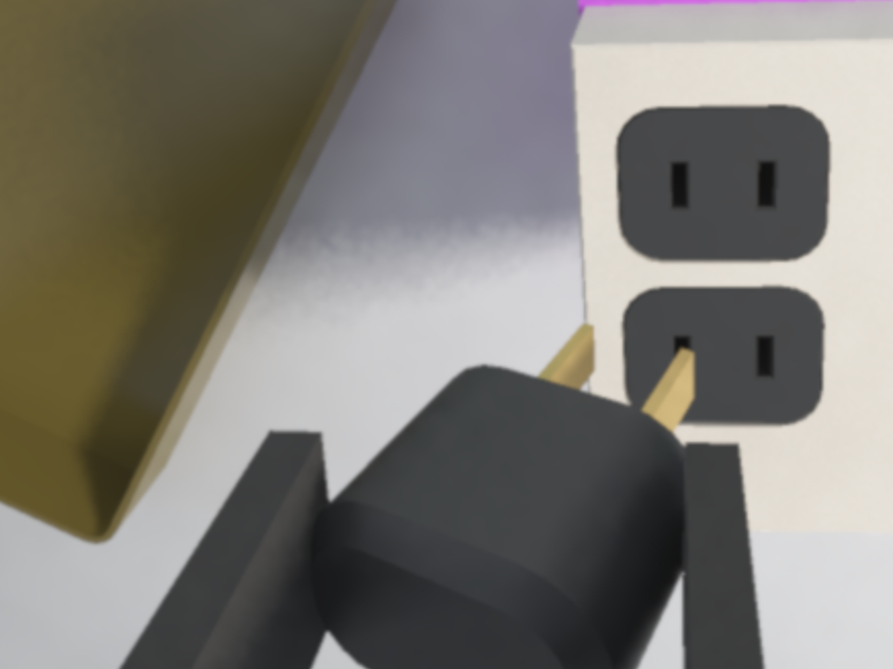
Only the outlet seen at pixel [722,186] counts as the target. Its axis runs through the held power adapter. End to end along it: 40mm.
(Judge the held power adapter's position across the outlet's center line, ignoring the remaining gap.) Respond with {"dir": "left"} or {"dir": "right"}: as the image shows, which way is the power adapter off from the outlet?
{"dir": "left"}

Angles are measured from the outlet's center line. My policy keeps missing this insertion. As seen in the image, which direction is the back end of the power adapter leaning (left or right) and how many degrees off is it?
Left, 22 degrees

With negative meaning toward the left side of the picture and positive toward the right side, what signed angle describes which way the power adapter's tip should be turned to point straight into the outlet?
-22°

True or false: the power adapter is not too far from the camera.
False

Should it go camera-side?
Yes.
